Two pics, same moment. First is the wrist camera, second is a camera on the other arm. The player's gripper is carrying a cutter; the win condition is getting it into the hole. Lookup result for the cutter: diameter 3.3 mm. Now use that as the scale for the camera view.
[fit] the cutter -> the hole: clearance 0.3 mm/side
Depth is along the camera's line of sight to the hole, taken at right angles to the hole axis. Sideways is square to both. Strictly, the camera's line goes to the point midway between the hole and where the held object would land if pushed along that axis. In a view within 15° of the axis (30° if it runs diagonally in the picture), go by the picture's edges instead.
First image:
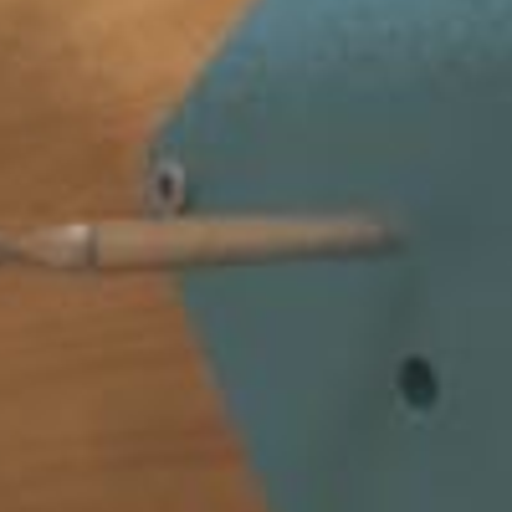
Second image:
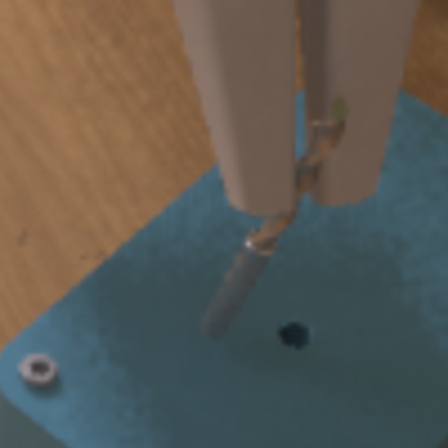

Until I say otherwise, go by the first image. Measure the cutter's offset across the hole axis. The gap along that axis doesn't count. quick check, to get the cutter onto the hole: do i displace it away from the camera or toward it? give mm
away from the camera, 2.1 mm

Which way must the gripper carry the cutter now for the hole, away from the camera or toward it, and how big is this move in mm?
Away from the camera, 2.1 mm.

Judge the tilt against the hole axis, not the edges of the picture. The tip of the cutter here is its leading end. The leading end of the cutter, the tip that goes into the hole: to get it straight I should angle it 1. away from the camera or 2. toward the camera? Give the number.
1

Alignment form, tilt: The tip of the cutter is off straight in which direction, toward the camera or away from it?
The tip is off straight by 10° toward the camera.

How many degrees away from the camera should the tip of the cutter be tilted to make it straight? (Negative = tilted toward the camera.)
10°

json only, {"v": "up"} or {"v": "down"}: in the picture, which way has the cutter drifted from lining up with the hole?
{"v": "up"}
